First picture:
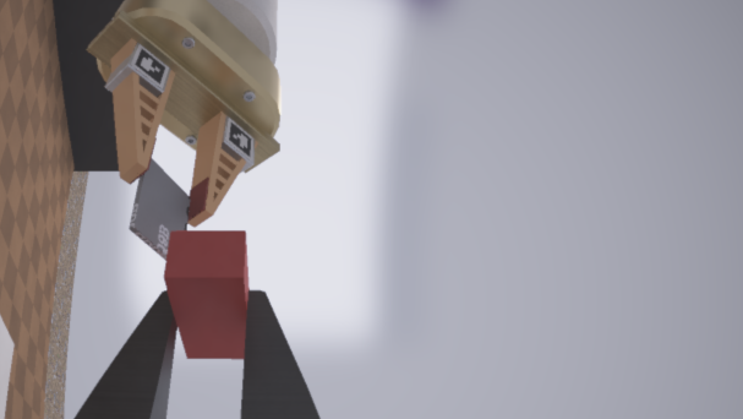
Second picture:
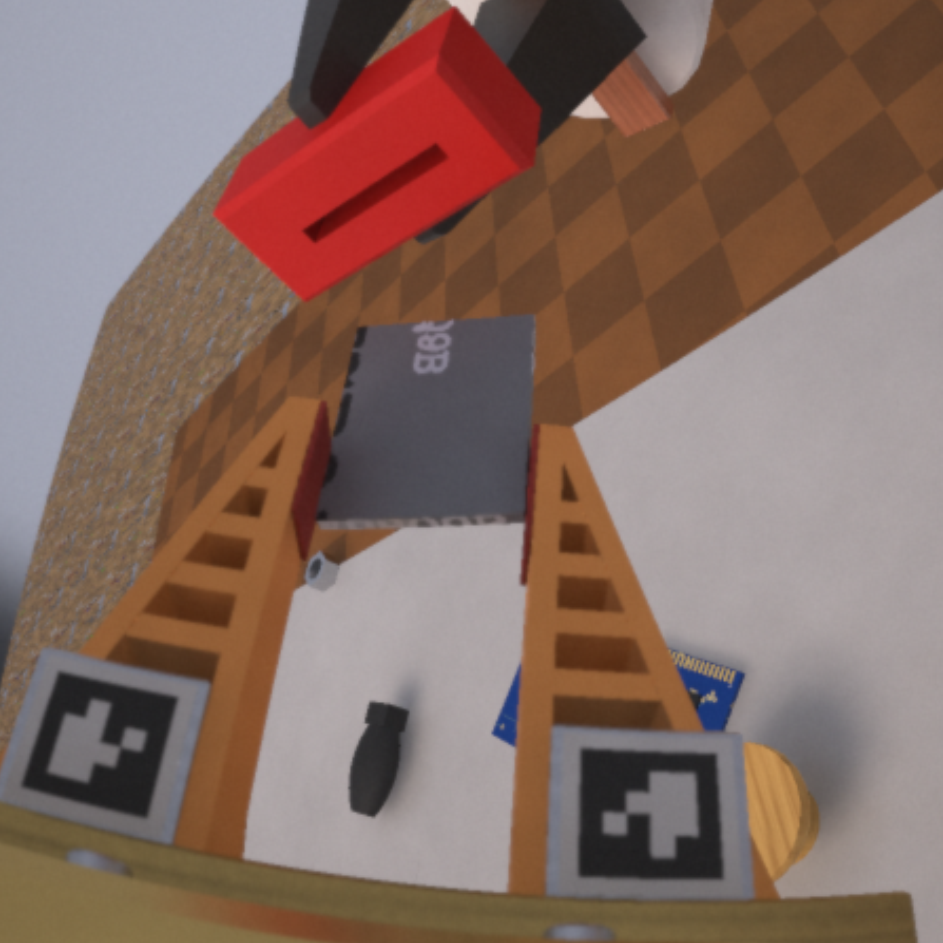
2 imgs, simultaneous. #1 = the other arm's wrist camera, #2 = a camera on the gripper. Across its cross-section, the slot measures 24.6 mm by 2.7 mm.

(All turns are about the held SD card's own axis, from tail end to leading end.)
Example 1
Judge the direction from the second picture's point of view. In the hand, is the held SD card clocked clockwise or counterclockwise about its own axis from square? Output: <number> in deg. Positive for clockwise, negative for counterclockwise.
-12
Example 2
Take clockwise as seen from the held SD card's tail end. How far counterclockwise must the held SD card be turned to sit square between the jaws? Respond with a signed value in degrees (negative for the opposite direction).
-12
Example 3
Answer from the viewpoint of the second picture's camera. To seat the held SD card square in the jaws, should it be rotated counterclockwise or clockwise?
Clockwise
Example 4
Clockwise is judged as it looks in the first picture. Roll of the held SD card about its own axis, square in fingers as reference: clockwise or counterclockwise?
Clockwise
